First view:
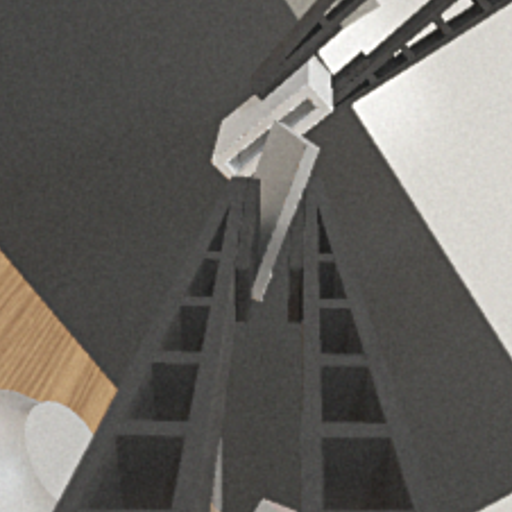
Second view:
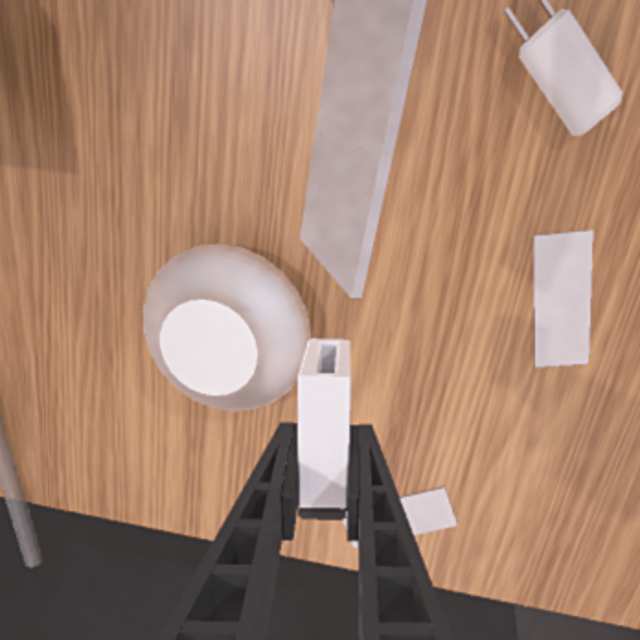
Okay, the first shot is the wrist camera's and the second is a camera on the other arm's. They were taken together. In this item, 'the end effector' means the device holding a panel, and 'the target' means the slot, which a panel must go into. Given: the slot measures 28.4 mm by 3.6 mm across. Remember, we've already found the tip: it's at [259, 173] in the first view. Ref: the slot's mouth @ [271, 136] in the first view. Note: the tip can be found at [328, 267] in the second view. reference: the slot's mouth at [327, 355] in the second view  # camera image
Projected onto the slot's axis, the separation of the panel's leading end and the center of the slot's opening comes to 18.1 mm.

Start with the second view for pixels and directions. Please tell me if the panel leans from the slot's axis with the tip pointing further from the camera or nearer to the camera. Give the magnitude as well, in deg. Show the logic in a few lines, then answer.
If it were straight, the panel would be seen about 84° from end-on
It's seen about 66° from end-on
Its rear end leans 84 - 66 = 18° nearer to the camera, so its tip points further from the camera
Answer: 18° further

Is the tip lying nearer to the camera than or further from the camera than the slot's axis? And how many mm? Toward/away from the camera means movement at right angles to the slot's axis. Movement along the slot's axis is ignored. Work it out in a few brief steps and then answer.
The second view: tip at [328, 267], slot at [327, 355]
The first view: tip at [259, 173], slot at [271, 136]
Let g be the gap along the axis, d the offset away from the second view's camera, and s the offset to the right in the second view
s ≈ 0.0 mm
In the second view it looks 18.3 mm out along the axis: 0.97 g + 0.23 d = 18.3
In the first view it looks -1.9 mm across the axis (right is positive): -0.65 d - 0.76 s = -1.9
Solving: g = 18.2 mm, d = 2.9 mm
Answer: 2.9 mm further

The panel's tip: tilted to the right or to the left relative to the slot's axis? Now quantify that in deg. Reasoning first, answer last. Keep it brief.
Tip at [328, 267]
30 mm back along its center line: [356, 113]
If it were straight, that would be at [330, 107]
The difference has a component of 24.6 px to the right
At about 5.36 px/mm, that's 24.6 / 5.36 = 4.6 mm
Its rear end leans asin(4.6 / 30) = 9° that way, so its tip points to the left
Answer: 9° left

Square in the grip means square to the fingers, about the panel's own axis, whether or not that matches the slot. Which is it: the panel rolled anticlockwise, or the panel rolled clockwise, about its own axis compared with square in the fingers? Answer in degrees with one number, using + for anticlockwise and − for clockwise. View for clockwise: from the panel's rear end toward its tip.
-19

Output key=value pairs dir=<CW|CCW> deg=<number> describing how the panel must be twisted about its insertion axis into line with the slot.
dir=CW deg=27

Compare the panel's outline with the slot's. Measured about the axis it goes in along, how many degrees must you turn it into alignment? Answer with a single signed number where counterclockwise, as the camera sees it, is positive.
-27 degrees
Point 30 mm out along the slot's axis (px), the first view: [265, 188]
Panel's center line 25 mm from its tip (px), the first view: [266, 187]
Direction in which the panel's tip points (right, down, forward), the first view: [-0.16, -0.16, 0.97]
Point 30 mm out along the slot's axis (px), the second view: [329, 207]
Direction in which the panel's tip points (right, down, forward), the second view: [-0.22, 0.77, 0.61]
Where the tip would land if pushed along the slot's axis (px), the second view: [327, 352]
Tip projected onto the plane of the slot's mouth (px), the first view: [263, 143]

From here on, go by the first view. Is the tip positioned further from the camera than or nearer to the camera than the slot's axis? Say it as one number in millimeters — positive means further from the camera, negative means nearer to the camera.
+2.2
